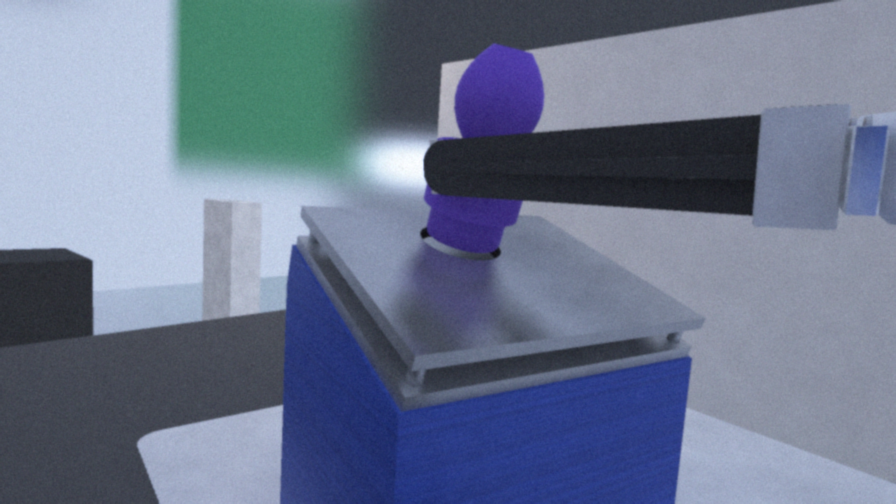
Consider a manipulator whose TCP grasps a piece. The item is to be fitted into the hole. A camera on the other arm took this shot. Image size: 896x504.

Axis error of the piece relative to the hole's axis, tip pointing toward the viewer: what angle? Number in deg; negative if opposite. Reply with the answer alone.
0
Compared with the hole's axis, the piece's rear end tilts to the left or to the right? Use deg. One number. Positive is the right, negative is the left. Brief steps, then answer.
Tip at (462, 237)
50 mm back along its center line: (494, 119)
If it were straight, that would be at (494, 119)
The difference has a component of 0.0 px to the right
At about 2.6 px/mm, that's 0.0 / 2.6 = 0.0 mm
Its rear end leans asin(0.0 / 50) = 0° that way
So: 0
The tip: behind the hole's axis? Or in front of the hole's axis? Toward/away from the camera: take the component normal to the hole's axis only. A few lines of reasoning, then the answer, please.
Tip at (462, 237), hole at (460, 241)
Gap along the axis ≈ 1.1 mm
Pushed straight in, it lands at (461, 239)
Its miss has a component of 2.2 px away from the viewer
Scale that way ≈ 0.82 px/mm
Offset = 2.2 / 0.82 = 2.7 mm
So: Behind
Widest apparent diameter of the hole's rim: 78 px
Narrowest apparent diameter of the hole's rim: 27 px
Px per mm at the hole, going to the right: 2.4
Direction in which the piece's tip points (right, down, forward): [-0.23, 0.90, 0.37]
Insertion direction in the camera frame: [-0.23, 0.90, 0.37]
